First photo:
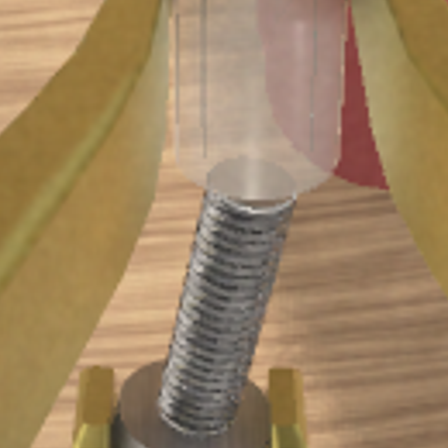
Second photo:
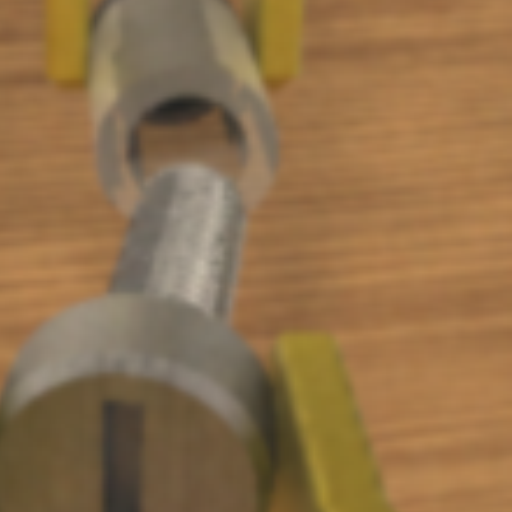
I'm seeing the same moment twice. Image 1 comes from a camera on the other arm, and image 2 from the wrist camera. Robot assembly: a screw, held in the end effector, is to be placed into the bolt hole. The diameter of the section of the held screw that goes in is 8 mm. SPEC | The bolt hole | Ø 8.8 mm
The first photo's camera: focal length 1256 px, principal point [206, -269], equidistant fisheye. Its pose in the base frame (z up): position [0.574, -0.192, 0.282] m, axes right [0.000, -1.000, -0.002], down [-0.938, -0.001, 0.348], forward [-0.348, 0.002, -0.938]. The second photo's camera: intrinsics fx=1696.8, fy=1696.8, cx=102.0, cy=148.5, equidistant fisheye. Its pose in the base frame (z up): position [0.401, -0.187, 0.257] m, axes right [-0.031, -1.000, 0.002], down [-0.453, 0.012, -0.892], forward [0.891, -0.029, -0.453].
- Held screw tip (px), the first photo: [253, 181]
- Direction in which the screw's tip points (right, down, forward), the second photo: [0.14, -0.36, 0.92]
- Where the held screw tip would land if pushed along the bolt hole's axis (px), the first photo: [254, 134]
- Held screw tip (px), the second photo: [190, 214]
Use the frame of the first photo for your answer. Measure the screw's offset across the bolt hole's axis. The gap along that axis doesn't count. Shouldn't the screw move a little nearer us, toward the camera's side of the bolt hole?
Yes
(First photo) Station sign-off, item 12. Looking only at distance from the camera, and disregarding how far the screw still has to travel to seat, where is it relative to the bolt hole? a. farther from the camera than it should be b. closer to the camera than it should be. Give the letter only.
a
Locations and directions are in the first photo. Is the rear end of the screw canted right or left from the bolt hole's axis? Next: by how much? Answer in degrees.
10° left
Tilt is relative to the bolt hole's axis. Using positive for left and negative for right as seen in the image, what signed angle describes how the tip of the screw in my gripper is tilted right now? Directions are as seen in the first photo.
-10°
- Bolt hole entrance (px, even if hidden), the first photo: [256, 151]
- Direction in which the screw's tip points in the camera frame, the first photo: [0.17, -0.95, -0.25]
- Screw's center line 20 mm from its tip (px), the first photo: [211, 349]
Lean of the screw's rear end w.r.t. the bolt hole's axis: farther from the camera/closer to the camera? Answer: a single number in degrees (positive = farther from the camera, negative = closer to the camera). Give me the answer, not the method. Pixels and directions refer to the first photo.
-1
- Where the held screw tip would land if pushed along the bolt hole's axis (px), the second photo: [185, 186]
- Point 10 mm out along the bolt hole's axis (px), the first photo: [254, 246]
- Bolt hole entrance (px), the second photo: [187, 153]
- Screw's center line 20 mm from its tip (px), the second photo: [158, 348]
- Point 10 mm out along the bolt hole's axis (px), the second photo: [199, 209]
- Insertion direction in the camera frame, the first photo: [0.00, -0.97, -0.26]
